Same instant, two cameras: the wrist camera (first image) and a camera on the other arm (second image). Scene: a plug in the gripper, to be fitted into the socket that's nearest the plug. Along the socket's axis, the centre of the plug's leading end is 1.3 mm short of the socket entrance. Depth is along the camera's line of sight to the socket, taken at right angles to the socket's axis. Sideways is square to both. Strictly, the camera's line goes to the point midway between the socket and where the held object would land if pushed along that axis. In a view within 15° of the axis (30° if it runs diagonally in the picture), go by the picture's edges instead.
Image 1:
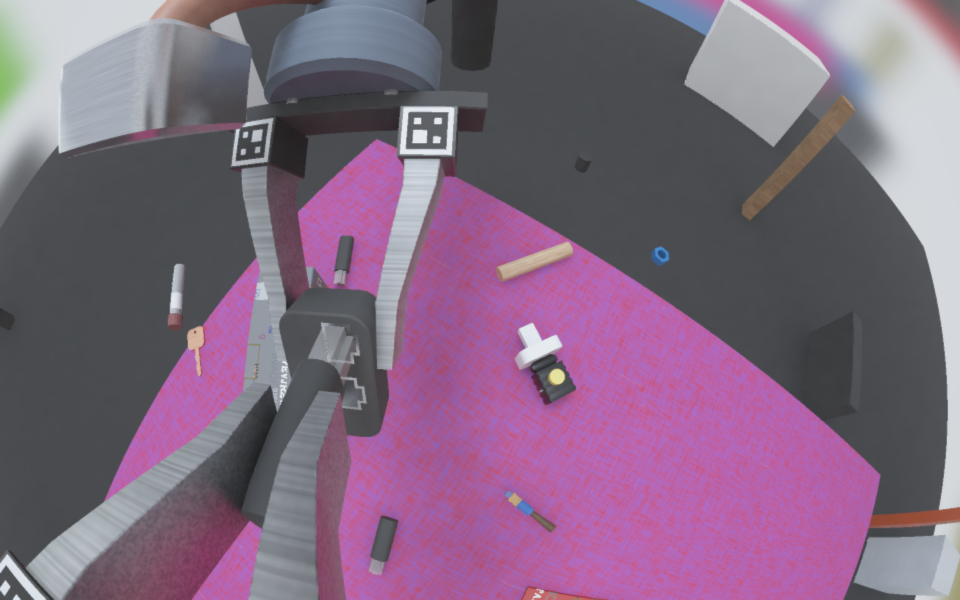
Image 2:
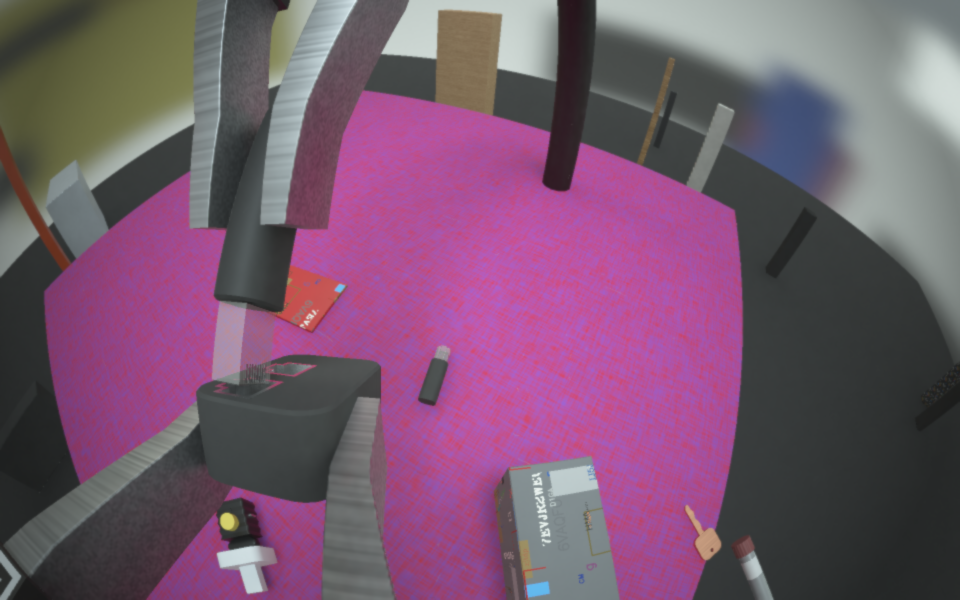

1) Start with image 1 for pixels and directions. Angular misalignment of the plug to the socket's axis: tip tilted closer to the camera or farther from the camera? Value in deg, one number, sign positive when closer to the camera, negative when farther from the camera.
9.8

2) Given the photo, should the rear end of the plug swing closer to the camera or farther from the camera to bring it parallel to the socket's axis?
Closer

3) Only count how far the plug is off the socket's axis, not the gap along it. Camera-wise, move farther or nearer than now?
Farther

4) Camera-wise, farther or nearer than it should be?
Nearer
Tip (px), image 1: x=337, y=340
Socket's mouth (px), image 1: x=337, y=343
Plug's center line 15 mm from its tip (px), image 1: x=322, y=378
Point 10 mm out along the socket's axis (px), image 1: x=327, y=363
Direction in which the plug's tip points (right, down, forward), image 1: [0.00, -0.59, 0.80]
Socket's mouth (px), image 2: x=249, y=387
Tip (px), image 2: x=241, y=382
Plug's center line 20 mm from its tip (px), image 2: x=252, y=280
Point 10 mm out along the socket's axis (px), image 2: x=248, y=337
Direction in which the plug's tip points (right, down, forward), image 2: [-0.05, 0.98, -0.19]
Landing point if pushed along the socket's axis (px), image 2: x=242, y=388
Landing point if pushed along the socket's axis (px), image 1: x=338, y=338

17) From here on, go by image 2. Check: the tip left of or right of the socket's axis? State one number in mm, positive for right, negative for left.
-1.6

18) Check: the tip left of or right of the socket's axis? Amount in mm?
1.6 mm left
